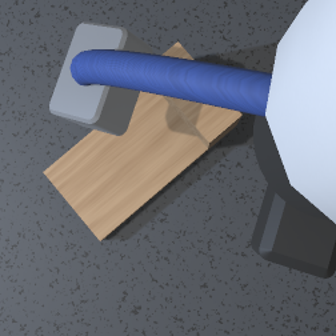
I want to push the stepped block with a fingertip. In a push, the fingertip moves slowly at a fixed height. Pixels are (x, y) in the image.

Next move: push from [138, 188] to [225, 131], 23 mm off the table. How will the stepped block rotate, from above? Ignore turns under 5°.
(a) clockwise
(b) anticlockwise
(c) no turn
b
